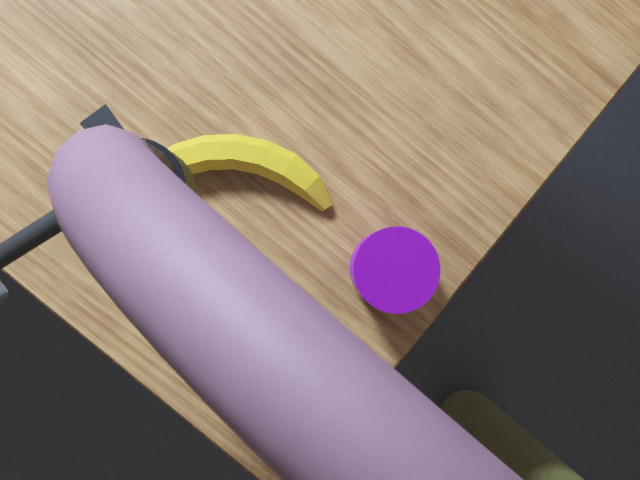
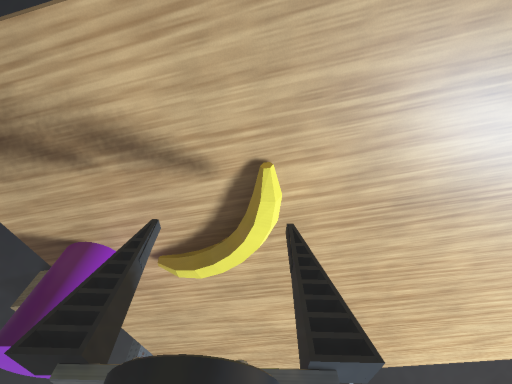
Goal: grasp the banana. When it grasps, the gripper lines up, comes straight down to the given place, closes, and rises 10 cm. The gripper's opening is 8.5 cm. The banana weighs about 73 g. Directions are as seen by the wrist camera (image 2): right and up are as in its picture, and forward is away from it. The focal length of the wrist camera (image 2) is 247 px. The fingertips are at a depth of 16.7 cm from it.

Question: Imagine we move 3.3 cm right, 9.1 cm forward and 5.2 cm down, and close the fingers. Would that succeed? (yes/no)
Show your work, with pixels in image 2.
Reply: Open fingertips: [225, 263] and [307, 265]
Their height above the table: 0.8 cm
Way in: a finger hits the banana at [219, 271].
Answer: no

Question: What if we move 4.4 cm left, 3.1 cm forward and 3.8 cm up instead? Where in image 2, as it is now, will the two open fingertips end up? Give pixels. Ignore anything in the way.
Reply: [120, 171] and [226, 174]
